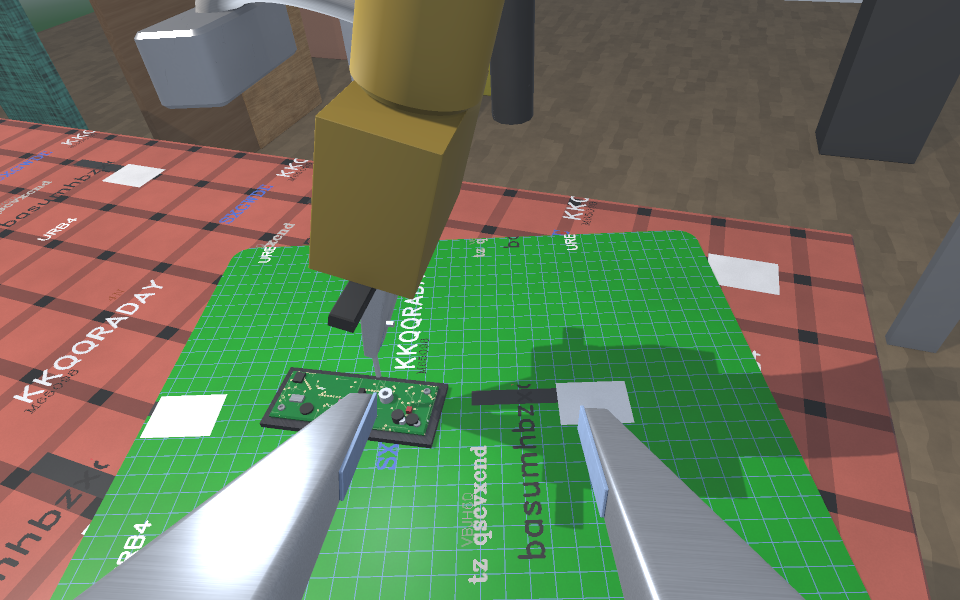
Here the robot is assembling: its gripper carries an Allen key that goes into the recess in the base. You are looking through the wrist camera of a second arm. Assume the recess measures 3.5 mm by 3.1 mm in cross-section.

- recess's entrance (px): [385, 393]
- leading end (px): [378, 375]
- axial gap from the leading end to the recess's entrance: 19.6 mm
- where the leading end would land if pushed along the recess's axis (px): [384, 399]

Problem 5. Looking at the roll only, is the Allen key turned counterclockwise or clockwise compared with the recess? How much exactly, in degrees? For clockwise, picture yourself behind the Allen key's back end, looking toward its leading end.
Hard to tell from this view: probably between 13 degrees clockwise and 40 degrees counterclockwise. A closer look or another angle would help.

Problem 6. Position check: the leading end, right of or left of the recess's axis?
left

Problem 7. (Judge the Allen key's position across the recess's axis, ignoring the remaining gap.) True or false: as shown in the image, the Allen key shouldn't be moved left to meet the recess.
True

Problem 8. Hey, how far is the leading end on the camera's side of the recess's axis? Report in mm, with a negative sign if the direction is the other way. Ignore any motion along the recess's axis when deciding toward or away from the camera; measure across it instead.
4.3

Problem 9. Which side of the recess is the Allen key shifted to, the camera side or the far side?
The camera side, 4.3 mm.
